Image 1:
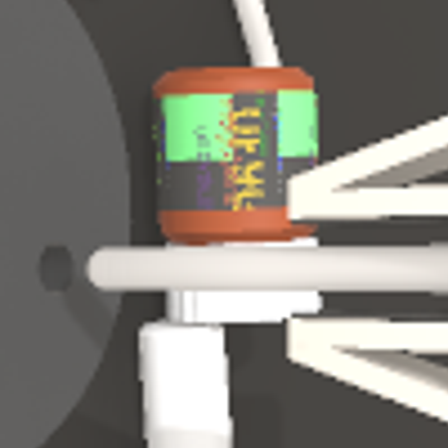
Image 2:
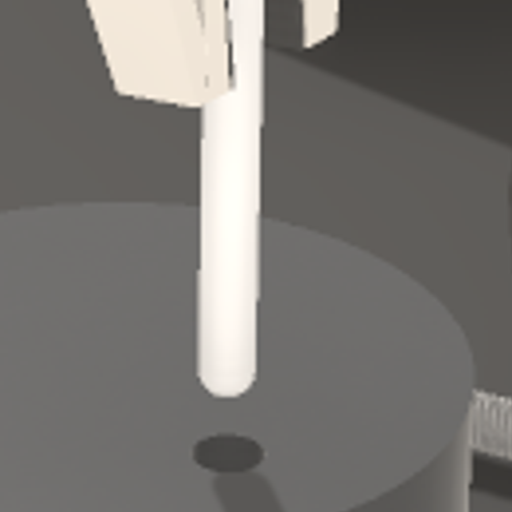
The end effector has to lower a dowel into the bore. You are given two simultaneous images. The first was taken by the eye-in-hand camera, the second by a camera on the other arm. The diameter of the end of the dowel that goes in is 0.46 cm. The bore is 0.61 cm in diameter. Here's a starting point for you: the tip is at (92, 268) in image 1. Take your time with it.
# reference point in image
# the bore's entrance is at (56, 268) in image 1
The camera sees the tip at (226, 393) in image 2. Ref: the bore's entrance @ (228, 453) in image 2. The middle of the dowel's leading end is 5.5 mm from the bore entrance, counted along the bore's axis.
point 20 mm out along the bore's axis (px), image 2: (232, 235)
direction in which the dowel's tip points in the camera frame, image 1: [-0.87, 0.00, 0.49]
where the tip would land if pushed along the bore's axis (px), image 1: (54, 268)
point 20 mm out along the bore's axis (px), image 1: (199, 268)
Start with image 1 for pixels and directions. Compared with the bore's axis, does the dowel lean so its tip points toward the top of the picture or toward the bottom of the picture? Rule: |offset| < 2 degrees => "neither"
neither
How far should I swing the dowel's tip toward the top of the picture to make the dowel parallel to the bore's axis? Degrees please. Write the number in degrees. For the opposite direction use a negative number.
0.0
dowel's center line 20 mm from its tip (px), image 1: (240, 268)
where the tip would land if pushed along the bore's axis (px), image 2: (225, 452)
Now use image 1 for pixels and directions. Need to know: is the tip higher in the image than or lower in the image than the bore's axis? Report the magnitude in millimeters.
0.0 mm
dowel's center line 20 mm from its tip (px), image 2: (230, 171)
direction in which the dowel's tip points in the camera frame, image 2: [0.01, 0.91, 0.41]
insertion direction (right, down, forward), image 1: [-0.87, 0.00, 0.49]
